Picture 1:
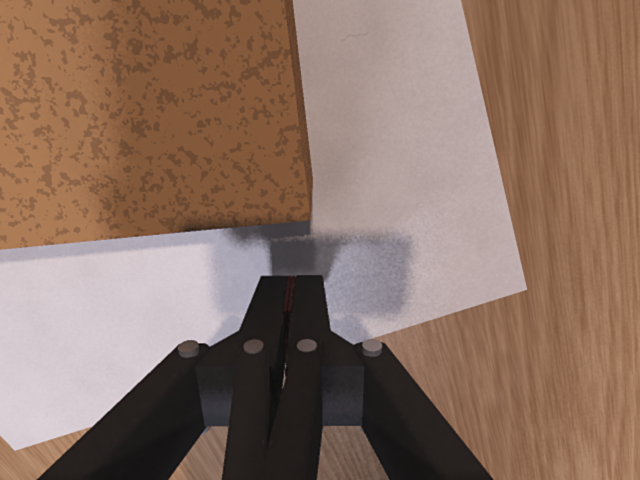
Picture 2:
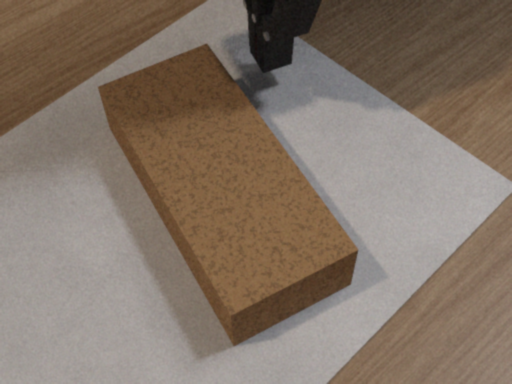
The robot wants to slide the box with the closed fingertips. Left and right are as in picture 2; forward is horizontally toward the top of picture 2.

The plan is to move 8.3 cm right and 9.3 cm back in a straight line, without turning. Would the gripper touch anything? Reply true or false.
false
